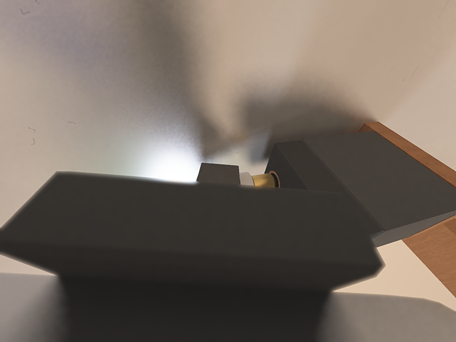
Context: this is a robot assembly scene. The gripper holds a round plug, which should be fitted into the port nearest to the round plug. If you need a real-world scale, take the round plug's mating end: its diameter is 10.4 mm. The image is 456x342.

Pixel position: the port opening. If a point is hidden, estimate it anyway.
[273, 182]
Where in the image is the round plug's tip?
[272, 182]
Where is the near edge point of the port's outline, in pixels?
[278, 181]
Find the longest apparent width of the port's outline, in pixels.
19
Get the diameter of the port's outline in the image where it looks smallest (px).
9
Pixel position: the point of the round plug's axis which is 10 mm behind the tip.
[255, 184]
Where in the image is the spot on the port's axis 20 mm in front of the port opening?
[239, 188]
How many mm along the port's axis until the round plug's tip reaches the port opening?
0 mm
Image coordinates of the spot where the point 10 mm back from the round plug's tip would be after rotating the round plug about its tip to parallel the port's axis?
[255, 184]
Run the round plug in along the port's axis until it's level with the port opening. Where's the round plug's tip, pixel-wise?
[272, 181]
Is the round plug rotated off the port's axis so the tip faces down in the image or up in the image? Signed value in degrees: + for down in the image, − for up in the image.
0.3
